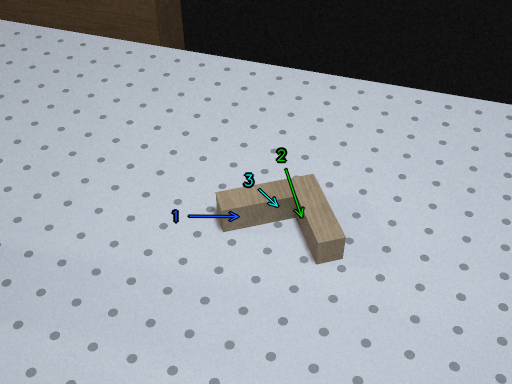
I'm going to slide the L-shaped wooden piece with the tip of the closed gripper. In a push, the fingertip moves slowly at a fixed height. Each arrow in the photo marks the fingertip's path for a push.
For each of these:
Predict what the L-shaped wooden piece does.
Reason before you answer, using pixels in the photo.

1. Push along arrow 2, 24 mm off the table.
Center of mass: [287, 211]
Path: [285, 169] to [301, 216]
Looking along the push, its line passes 11 mm left of the center of mass.
Pushing on the left turns it clockwise.
Answer: It slides, and turns clockwise by about 35° (seen from above).
